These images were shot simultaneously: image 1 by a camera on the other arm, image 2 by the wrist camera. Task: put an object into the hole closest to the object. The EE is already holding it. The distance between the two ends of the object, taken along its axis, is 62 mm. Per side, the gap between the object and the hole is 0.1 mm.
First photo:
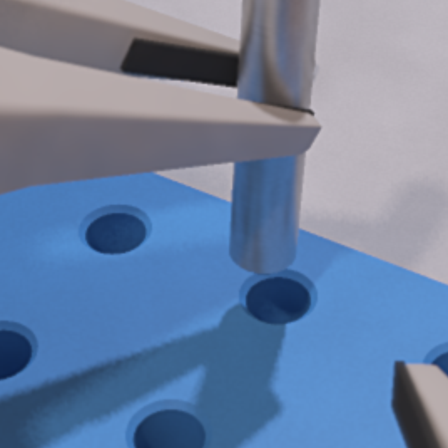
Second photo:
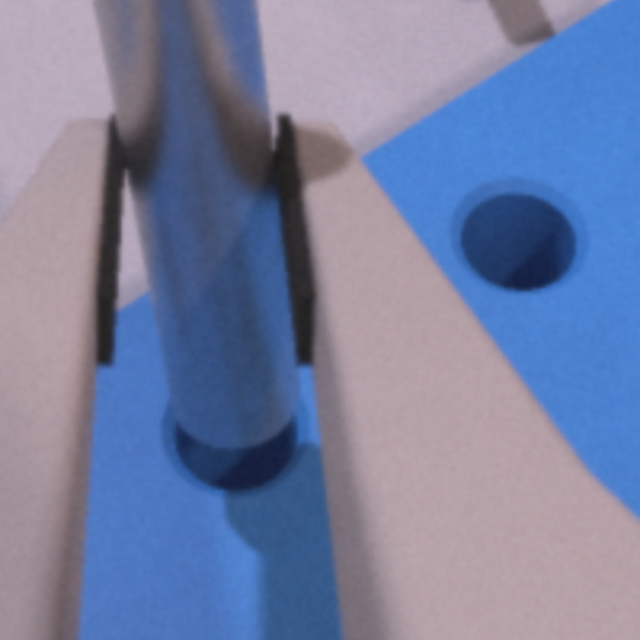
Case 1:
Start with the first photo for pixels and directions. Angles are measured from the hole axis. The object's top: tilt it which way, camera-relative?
Toward the camera.
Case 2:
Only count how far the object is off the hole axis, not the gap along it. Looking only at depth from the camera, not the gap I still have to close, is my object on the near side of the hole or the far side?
It's on the near side.
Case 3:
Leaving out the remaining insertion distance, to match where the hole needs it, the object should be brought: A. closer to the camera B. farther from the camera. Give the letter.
B
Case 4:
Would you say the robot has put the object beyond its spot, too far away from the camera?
No
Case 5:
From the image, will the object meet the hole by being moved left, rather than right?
No
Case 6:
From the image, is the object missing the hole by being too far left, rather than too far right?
Yes
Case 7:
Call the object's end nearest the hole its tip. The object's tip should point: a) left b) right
b
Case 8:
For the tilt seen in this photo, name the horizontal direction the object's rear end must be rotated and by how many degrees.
Left, 4°
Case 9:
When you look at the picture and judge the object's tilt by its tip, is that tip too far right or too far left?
The tip is too far left.
